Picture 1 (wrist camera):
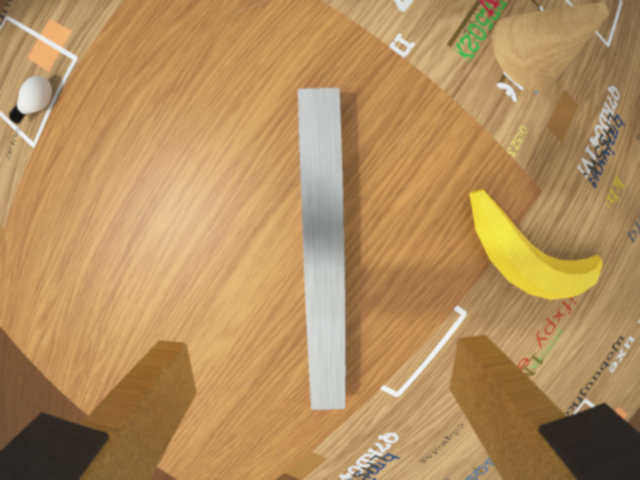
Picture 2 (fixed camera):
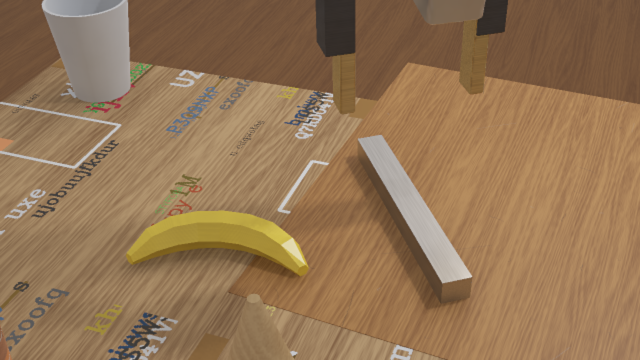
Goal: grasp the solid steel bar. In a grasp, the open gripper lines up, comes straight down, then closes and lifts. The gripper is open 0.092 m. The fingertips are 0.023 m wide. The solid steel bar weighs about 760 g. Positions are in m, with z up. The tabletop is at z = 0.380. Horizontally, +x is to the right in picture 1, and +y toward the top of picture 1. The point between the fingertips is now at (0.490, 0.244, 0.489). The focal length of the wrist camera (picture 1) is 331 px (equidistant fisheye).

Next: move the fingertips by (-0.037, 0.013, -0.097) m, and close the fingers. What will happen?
A finger hits the solid steel bar on the way in.

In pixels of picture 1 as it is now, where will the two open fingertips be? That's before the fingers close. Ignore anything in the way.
(190, 266) and (335, 265)

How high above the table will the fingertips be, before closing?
0.011 m

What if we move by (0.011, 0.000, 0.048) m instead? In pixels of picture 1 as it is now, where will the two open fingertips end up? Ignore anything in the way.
(173, 471) and (548, 445)

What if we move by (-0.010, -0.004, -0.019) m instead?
(188, 351) and (411, 350)

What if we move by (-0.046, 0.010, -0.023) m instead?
(116, 311) and (322, 318)

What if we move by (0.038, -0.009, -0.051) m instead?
(304, 334) and (479, 324)

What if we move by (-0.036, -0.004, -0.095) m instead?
(193, 293) and (337, 293)

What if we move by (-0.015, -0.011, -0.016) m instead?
(176, 367) and (399, 370)

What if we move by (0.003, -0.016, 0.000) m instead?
(208, 404) and (452, 398)
